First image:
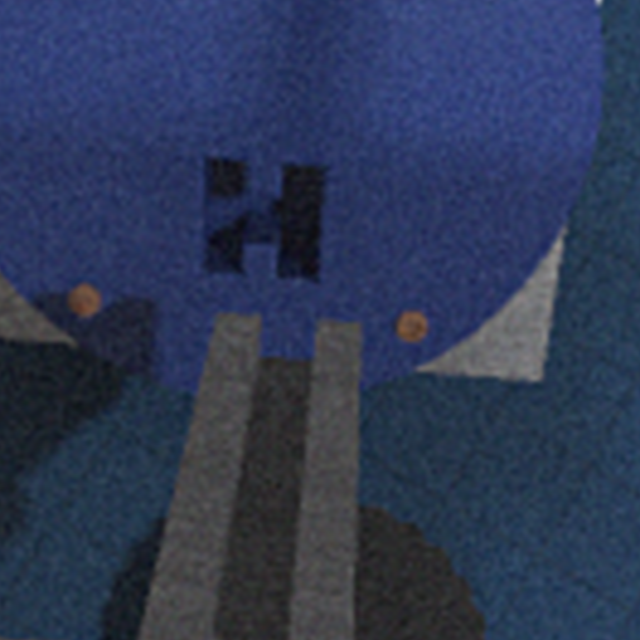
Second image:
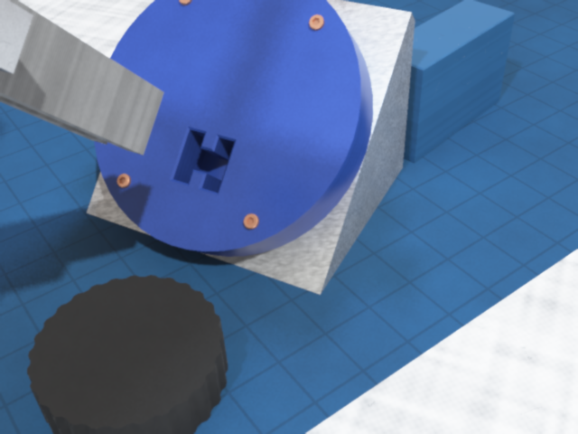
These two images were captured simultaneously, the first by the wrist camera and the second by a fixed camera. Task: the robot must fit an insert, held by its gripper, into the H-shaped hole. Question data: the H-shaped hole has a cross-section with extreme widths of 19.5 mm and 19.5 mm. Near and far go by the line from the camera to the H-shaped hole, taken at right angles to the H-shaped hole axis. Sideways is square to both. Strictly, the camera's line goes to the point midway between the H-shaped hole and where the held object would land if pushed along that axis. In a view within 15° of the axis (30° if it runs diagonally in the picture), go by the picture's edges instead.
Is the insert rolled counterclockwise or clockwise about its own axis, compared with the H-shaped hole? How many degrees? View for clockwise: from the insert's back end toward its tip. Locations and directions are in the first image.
counterclockwise, 0.4 degrees
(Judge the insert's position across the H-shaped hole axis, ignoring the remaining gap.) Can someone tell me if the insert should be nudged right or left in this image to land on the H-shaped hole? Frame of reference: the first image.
It should be nudged left.
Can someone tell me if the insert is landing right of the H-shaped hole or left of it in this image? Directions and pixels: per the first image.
It's landing right of it.
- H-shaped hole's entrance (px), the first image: (260, 222)
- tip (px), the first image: (285, 381)
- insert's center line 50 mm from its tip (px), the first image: (258, 597)
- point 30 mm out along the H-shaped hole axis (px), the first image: (246, 292)
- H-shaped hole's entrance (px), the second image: (202, 160)
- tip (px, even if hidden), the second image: (128, 117)
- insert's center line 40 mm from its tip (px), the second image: (30, 66)
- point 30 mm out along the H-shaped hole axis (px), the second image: (160, 138)
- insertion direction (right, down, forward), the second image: [0.34, 0.15, 0.93]
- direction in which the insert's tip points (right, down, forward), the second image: [0.34, 0.15, 0.93]
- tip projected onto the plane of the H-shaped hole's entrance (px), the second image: (220, 164)
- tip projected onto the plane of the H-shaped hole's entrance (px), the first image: (305, 224)
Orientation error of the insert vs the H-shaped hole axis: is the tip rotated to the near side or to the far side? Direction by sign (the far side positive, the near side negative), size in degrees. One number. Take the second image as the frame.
0.0
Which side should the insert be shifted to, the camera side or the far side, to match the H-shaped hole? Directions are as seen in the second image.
The far side, 7 mm.
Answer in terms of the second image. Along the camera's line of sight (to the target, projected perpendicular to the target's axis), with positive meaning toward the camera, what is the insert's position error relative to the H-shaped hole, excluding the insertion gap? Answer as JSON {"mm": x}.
{"mm": 7}
